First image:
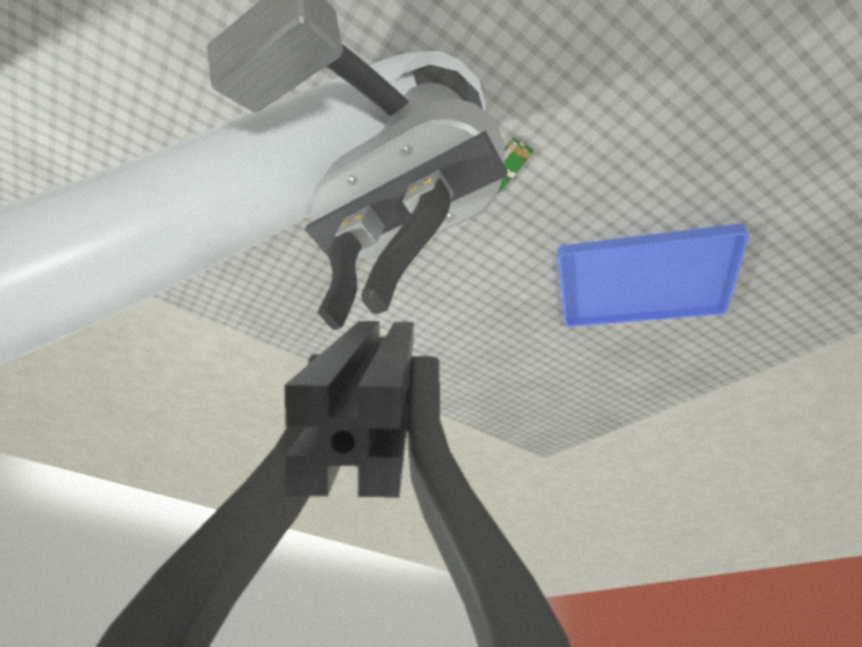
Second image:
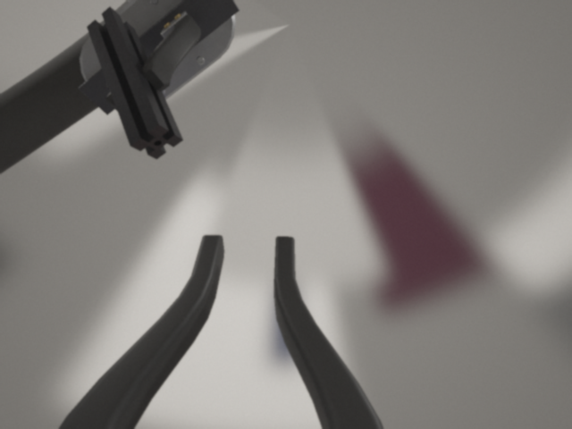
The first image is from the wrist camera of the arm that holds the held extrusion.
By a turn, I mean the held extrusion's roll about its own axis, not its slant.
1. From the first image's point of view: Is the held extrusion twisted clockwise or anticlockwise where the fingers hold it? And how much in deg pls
0 degrees
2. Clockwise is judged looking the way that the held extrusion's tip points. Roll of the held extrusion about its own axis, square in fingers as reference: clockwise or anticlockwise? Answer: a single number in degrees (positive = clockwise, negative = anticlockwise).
0
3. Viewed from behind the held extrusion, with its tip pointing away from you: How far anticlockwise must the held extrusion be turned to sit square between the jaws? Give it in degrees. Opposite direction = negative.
0
